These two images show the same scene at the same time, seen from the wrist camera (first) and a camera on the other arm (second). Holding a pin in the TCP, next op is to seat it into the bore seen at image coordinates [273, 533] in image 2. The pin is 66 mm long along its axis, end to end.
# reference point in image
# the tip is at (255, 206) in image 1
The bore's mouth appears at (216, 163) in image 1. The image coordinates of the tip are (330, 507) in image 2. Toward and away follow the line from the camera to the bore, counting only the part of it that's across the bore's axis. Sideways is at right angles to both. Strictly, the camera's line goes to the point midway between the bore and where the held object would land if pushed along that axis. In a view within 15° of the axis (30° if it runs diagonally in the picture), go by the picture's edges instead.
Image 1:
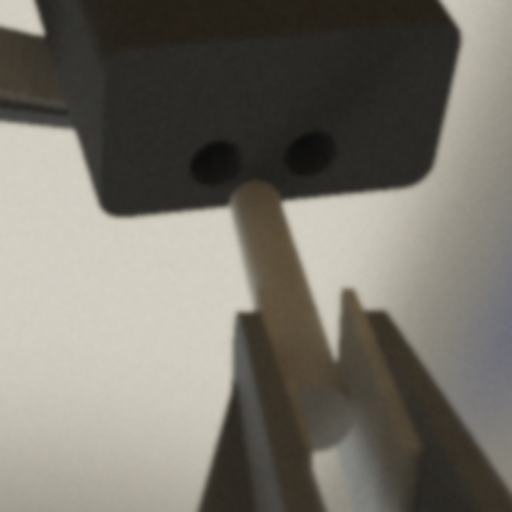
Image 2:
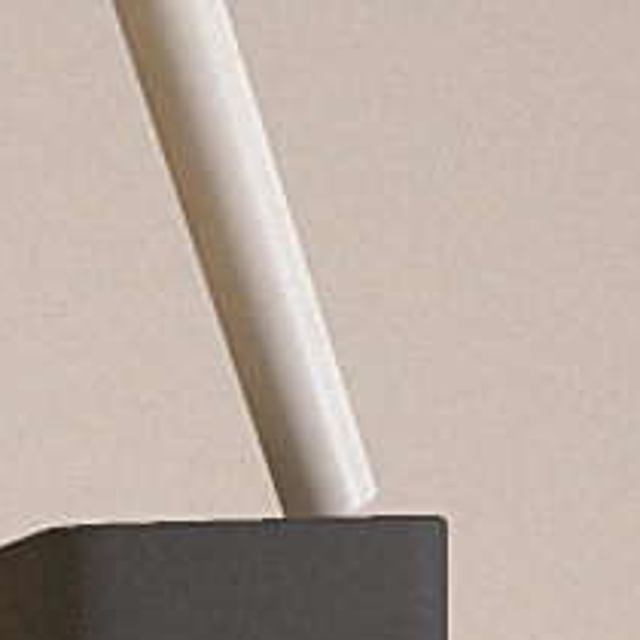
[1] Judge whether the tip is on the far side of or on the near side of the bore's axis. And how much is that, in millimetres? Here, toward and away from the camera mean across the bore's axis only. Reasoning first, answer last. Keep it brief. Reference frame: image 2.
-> Image 2: tip at (330, 507), bore at (273, 533)
Image 1: tip at (255, 206), bore at (216, 163)
Let g be the gap along the axis, d the offset away from image 2's camera, and s the offset to the right in image 2
s ≈ 4.1 mm
In image 2 it looks 1.7 mm out along the axis: 1.0 g - 0.06 d = 1.7
In image 1 it looks 2.6 mm across the axis (right is positive): 0.76 d - 0.65 s = 2.6
Solving: g = 2.1 mm, d = 6.9 mm
Answer: 6.9 mm to the far side

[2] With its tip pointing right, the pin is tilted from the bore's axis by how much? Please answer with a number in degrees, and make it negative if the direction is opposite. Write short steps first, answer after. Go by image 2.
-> Tip at (330, 507)
30 mm back along its center line: (195, 89)
If it were straight, that would be at (326, 73)
The difference has a component of 128.7 px left
At about 14.8 px/mm, that's 128.7 / 14.8 = 8.7 mm
Its rear end leans asin(8.7 / 30) = 17° that way, so its tip points right
Answer: 17

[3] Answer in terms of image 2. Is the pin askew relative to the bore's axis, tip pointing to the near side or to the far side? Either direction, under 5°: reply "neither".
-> far side
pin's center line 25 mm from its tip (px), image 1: (273, 269)
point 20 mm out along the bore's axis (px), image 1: (258, 264)
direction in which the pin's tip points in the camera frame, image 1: [-0.01, -0.39, 0.92]
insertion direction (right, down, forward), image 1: [-0.21, -0.69, 0.69]
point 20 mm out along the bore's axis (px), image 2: (268, 235)
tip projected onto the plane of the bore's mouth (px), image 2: (330, 535)
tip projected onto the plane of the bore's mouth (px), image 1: (251, 196)
